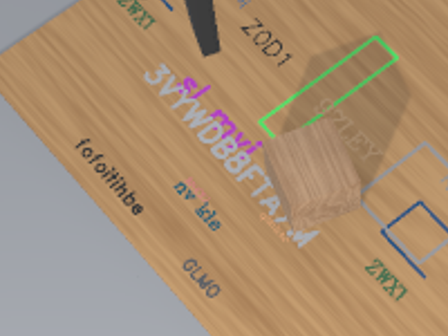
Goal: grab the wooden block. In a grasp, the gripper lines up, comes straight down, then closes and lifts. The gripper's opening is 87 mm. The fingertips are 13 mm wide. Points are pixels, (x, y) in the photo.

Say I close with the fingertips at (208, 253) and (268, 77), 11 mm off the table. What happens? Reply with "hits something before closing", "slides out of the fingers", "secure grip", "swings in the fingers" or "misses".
misses
